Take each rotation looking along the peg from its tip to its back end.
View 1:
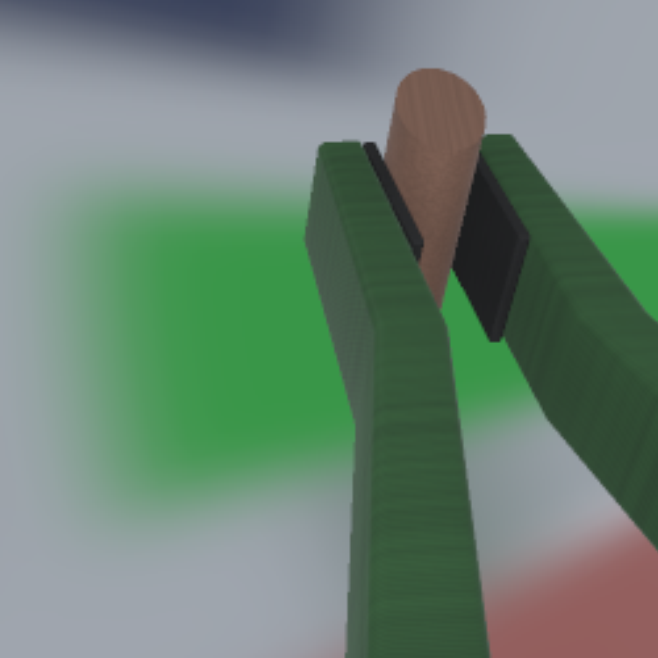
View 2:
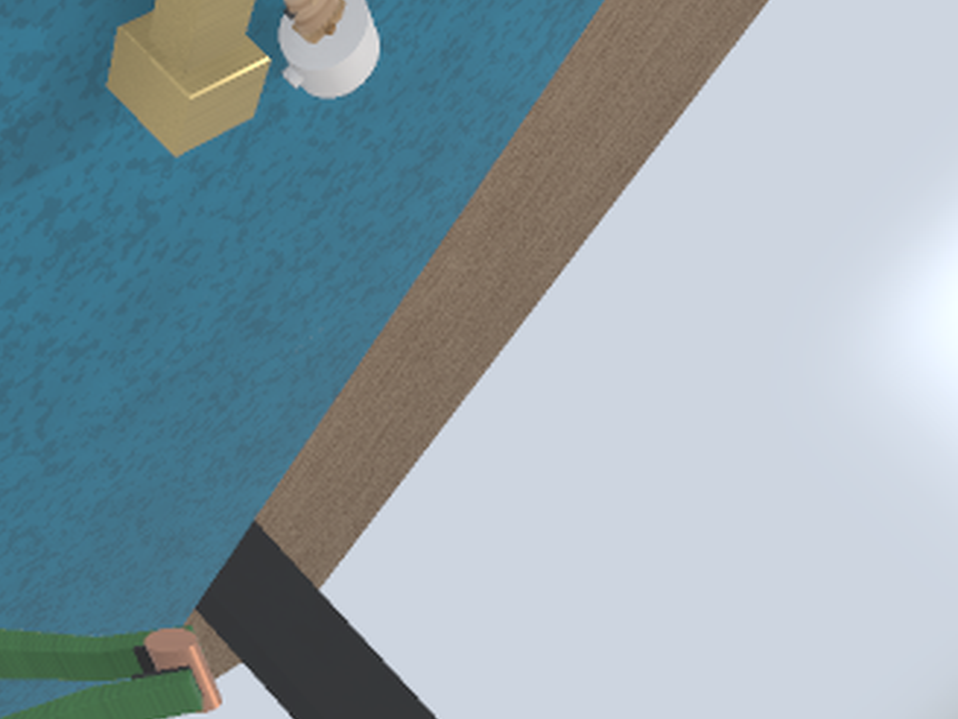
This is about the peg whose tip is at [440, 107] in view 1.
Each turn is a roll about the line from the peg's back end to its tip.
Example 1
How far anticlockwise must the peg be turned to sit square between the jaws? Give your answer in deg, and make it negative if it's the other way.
12
